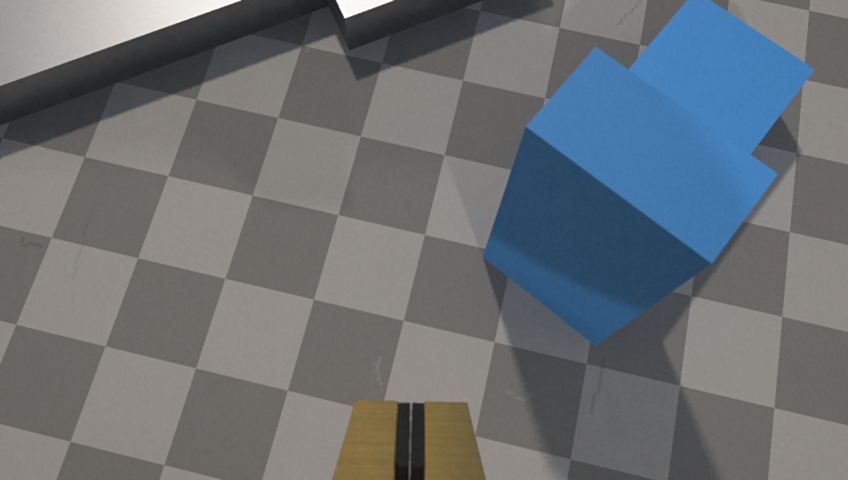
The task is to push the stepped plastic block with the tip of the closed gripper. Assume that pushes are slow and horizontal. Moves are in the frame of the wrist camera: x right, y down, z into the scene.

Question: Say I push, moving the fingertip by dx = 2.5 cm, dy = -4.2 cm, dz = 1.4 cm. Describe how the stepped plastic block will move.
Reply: It slides, and turns clockwise by about 10° (seen from above).

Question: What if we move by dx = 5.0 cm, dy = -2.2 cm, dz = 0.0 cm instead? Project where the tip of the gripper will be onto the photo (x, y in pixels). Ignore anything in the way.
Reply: (739, 287)

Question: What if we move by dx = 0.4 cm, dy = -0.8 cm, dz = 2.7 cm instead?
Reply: (434, 353)

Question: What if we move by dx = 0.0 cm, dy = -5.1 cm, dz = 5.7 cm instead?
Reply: (415, 142)
